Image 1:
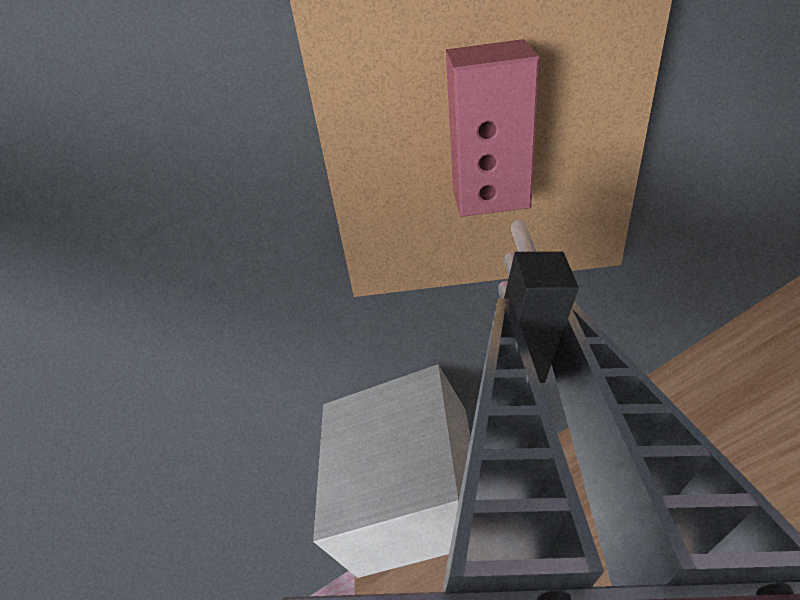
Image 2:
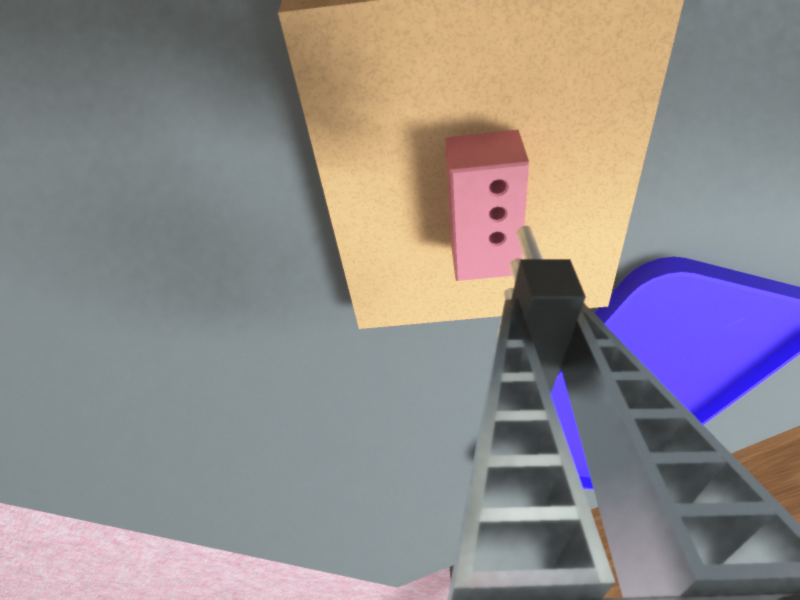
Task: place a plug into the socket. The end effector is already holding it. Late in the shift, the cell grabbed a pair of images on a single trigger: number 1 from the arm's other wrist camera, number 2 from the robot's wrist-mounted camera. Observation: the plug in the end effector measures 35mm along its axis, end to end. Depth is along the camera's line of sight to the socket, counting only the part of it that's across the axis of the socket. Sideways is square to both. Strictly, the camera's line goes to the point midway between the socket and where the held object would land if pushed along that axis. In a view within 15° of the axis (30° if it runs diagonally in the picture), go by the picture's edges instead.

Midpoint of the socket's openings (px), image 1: (487,163)
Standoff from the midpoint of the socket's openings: 40.3 mm
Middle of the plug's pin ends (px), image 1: (511,257)
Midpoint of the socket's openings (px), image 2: (497,214)
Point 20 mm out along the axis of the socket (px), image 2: (505,250)
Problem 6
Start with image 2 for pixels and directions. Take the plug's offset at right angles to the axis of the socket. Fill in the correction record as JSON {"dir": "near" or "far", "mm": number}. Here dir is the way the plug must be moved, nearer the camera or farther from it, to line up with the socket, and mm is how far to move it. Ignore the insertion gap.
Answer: {"dir": "far", "mm": 12.5}
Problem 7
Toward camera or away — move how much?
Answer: 12.5 mm away from the camera.
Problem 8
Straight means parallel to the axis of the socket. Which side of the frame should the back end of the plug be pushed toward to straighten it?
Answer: Left
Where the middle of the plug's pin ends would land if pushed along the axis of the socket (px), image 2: (498,186)
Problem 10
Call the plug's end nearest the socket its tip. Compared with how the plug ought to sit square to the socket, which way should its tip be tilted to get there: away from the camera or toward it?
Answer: Toward it
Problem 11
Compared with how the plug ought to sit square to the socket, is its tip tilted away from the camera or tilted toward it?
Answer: Away from the camera
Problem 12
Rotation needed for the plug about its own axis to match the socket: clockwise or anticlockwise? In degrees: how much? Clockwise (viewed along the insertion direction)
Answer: 8 degrees anticlockwise
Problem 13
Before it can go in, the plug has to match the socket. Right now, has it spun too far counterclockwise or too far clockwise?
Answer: clockwise
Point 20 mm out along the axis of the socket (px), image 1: (498,190)
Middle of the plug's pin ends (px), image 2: (517,264)
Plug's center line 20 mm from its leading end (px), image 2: (531,309)
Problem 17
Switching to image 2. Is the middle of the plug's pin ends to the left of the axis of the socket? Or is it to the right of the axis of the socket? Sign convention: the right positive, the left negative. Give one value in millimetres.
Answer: +2.6
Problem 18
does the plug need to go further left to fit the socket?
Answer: yes
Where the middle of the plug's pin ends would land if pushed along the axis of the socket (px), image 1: (488,195)
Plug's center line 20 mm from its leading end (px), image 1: (525,301)
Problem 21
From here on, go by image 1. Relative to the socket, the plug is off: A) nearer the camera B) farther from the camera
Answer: B
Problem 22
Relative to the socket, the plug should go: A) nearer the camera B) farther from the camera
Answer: A
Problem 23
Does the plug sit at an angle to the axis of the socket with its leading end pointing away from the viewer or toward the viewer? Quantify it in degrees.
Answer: 3 degrees toward
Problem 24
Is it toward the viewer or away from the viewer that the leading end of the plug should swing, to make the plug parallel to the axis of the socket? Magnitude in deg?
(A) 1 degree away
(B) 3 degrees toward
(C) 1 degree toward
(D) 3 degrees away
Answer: D
